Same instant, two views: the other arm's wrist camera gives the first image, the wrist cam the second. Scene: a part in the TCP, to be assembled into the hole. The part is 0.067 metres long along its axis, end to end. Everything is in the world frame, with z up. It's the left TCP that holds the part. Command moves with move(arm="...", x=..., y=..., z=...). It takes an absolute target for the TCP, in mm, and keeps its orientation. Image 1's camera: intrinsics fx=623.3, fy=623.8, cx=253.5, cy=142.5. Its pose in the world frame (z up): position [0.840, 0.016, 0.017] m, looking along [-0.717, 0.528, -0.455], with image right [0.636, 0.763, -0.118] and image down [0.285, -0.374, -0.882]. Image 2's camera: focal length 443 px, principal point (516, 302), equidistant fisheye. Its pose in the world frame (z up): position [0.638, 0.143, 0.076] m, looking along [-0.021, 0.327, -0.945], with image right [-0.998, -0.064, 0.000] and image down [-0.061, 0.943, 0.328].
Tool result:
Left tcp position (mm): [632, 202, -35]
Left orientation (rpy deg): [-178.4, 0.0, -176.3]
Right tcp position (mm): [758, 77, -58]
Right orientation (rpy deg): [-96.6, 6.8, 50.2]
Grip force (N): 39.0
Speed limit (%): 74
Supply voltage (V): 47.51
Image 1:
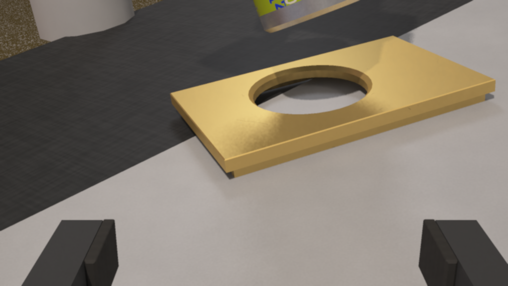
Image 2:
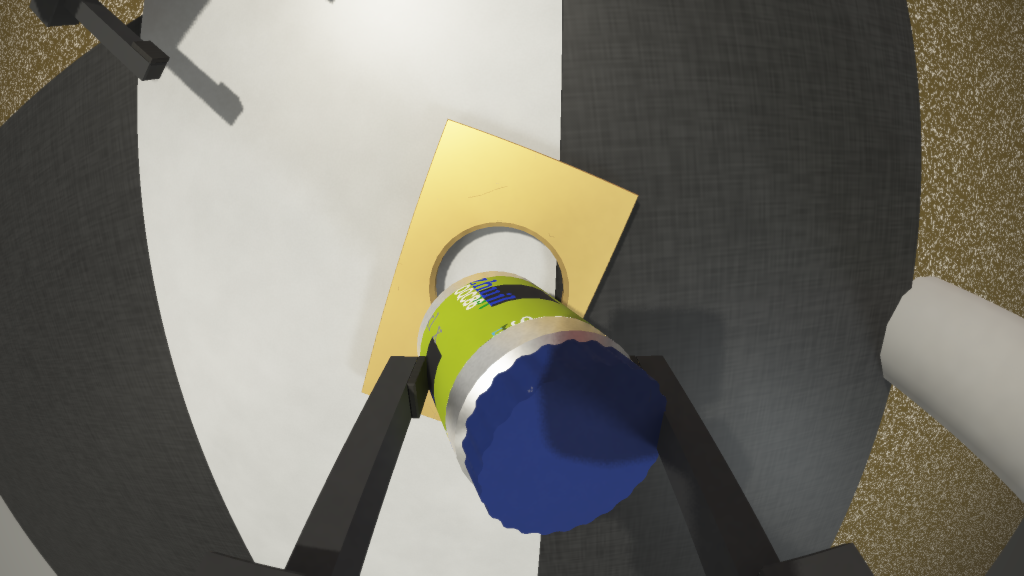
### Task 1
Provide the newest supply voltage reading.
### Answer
47.51 V
